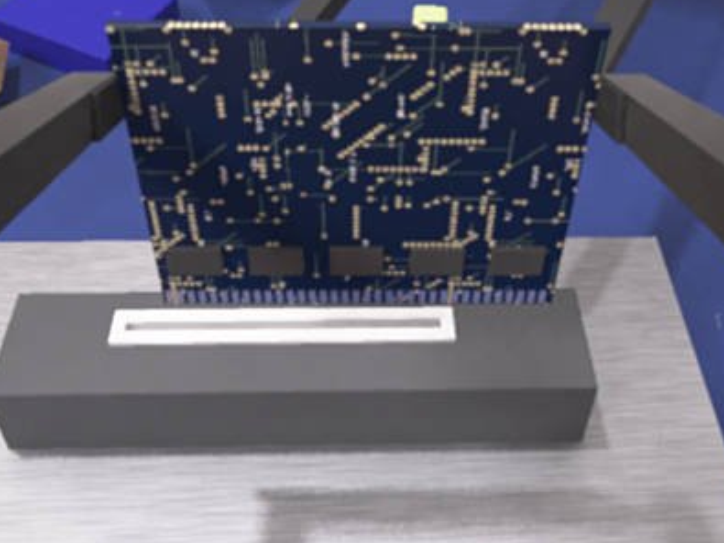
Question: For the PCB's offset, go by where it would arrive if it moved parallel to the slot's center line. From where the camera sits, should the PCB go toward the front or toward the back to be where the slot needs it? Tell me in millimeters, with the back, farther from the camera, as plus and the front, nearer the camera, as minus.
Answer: +21.8 mm
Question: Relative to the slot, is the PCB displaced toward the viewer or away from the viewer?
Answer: Toward the viewer
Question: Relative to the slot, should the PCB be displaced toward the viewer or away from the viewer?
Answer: Away from the viewer
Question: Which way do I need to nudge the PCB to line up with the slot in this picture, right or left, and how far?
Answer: Left, 15.4 mm
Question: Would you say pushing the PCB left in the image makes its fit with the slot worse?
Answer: No
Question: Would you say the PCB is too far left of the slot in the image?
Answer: No
